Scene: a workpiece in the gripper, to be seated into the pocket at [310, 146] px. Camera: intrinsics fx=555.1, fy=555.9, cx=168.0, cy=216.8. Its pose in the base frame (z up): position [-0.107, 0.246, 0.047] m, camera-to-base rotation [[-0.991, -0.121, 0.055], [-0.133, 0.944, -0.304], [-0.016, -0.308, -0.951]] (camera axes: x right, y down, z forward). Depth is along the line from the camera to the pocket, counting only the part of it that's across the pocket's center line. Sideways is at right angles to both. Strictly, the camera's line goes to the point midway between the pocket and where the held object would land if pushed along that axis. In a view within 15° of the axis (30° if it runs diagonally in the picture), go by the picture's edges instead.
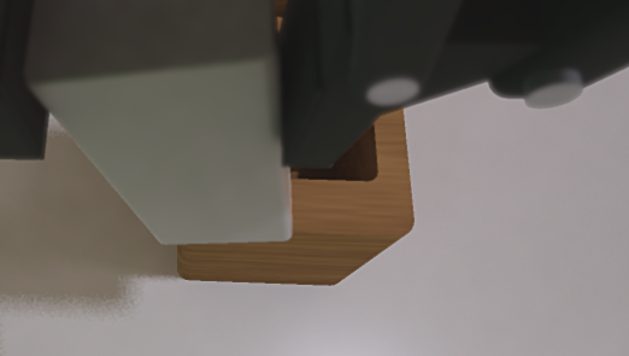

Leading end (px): (223, 209)
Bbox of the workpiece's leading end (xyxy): [157, 173, 292, 245]
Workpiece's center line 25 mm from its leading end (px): (204, 164)
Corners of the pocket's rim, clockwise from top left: (245, 112), (373, 116), (378, 181), (245, 177)
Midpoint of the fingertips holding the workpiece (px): (165, 95)
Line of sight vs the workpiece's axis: 22°
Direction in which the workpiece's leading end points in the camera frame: [0.23, 0.34, 0.91]
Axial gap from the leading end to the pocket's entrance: 4.8 mm
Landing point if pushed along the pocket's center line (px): (221, 216)
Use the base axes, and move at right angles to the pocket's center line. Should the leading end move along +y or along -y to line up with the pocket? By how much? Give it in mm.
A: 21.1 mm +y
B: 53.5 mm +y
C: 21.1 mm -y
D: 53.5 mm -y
C
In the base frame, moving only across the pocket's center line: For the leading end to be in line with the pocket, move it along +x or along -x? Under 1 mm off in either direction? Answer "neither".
-x
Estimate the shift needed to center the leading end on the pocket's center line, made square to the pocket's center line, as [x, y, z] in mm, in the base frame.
[-20.1, -21.1, 0.0]
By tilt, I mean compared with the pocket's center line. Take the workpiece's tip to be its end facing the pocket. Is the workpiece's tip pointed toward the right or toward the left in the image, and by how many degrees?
Toward the right, 12°
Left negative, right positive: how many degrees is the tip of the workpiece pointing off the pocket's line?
12°
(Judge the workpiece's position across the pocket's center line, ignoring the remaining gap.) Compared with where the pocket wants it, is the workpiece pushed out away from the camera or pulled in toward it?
Pulled in
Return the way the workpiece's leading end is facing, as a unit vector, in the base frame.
[-0.22, 0.01, -0.97]
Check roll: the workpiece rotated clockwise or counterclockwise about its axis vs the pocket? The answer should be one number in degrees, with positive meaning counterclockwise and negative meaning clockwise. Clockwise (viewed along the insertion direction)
0
